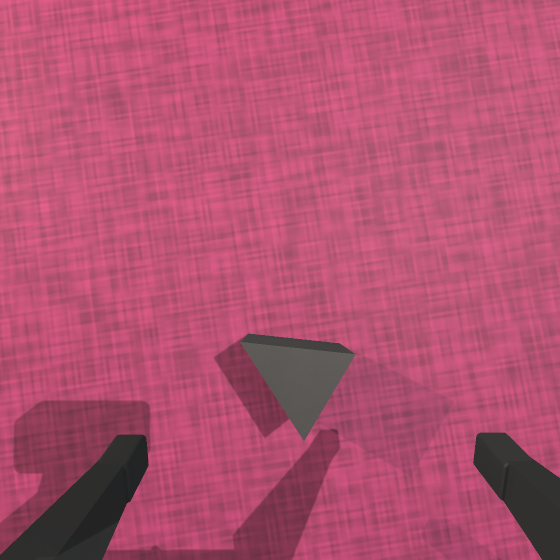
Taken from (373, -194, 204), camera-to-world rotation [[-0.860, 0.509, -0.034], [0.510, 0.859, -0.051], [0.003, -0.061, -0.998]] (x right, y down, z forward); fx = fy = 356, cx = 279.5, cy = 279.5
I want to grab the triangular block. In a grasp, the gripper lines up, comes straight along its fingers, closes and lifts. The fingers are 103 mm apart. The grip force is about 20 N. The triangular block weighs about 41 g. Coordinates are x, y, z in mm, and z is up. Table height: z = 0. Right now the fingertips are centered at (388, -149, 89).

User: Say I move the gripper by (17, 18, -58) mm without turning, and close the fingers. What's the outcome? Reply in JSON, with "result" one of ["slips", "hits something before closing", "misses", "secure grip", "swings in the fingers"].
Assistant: {"result": "misses"}

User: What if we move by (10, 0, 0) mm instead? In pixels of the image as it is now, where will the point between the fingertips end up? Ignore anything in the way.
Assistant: (285, 465)

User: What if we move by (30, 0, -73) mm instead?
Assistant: (249, 421)

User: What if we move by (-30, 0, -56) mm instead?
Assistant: (354, 367)

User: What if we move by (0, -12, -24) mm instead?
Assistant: (289, 396)
